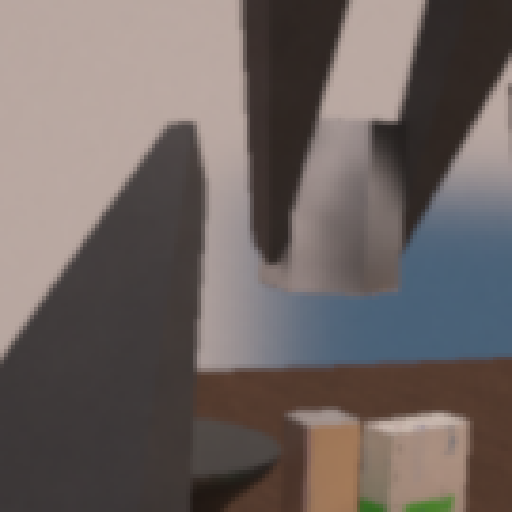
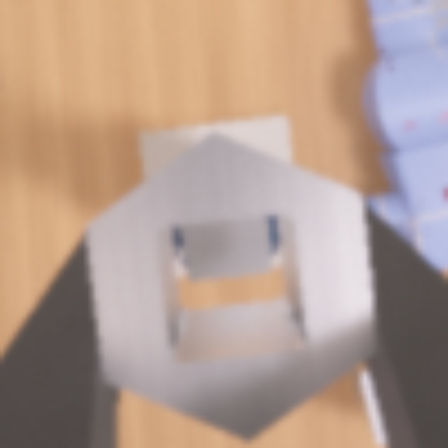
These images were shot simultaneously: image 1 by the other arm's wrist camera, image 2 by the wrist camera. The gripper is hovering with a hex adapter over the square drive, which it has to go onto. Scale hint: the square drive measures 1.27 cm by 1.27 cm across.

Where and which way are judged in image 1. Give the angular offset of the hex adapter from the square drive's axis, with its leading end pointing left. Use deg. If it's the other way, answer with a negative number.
0
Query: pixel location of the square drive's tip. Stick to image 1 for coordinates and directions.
x=322, y=417
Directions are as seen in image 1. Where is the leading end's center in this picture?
x=328, y=286
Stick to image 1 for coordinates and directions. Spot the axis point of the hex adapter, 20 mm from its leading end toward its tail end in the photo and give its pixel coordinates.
x=332, y=192
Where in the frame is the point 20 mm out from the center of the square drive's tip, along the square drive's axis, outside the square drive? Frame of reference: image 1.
x=326, y=326
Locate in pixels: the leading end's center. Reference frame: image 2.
x=227, y=253
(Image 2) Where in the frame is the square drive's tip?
x=225, y=234
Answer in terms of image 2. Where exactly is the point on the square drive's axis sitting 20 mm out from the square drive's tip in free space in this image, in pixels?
x=226, y=247
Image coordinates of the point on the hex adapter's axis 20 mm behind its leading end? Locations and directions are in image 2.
x=229, y=271
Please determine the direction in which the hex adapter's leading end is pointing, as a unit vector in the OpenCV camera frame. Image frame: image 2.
[0.03, -0.11, 0.99]
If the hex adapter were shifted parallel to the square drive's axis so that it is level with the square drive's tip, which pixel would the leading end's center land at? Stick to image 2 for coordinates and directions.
x=225, y=234
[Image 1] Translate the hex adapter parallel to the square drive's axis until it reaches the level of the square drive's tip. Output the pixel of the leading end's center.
x=322, y=417
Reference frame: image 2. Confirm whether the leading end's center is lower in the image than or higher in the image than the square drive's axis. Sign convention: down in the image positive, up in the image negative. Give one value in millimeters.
0
